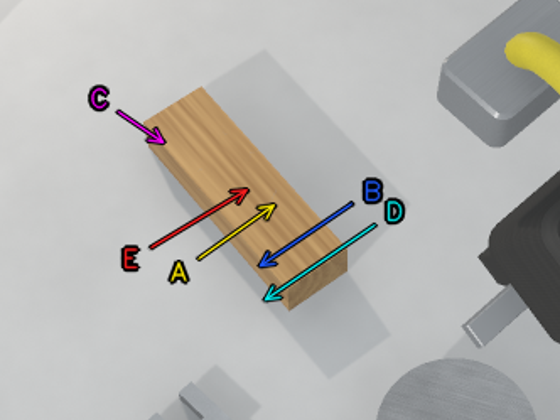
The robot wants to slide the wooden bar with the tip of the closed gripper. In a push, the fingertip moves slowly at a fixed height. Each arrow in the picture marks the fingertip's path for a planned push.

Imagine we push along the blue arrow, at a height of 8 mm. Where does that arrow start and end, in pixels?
From [351, 203] to [260, 265]

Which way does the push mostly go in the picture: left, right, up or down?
left

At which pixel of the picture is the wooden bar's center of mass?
[244, 195]

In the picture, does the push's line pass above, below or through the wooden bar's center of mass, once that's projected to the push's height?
Below it

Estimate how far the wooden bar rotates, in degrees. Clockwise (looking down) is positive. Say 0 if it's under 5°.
32
